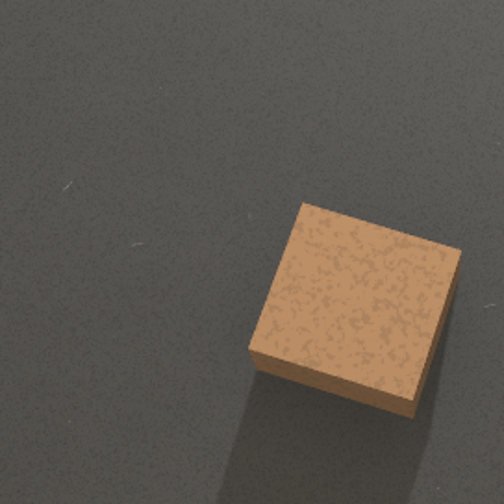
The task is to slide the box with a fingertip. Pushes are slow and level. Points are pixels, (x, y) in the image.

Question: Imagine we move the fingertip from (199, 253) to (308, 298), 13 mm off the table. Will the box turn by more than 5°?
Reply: No
